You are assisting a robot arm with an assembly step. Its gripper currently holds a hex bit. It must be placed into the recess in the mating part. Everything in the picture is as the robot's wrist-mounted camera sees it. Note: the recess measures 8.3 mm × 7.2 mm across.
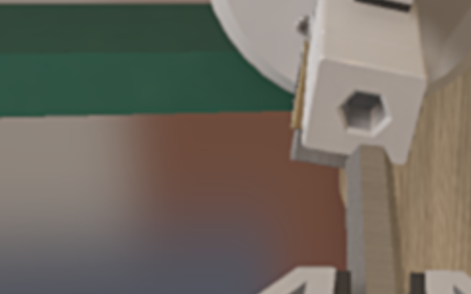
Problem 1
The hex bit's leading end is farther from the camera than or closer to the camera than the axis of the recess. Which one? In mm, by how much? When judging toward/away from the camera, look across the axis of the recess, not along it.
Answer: Closer, 2 mm
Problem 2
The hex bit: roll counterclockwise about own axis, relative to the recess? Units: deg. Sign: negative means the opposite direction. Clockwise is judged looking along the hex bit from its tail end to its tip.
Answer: 6
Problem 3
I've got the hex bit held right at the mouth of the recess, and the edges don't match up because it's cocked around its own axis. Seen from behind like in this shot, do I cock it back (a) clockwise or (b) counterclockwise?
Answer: a
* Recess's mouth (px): [364, 113]
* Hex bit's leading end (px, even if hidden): [369, 161]
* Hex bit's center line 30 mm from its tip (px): [376, 278]
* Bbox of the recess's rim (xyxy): [341, 93, 386, 133]
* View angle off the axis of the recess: 28°
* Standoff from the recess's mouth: 20 mm
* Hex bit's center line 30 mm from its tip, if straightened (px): [374, 279]
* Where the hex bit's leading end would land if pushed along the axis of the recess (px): [366, 102]
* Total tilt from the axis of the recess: 0°
